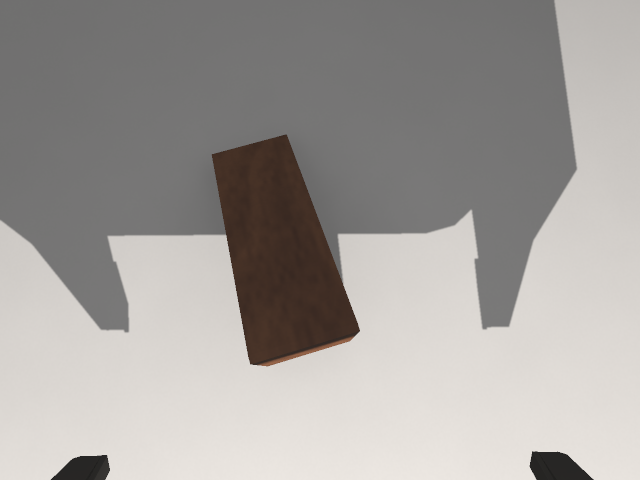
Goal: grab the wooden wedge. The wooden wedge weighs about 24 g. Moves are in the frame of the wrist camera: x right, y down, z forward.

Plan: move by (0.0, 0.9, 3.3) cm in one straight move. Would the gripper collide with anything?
Yes

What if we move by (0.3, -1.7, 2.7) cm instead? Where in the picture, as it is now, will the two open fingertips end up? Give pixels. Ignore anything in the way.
(157, 364) and (500, 361)
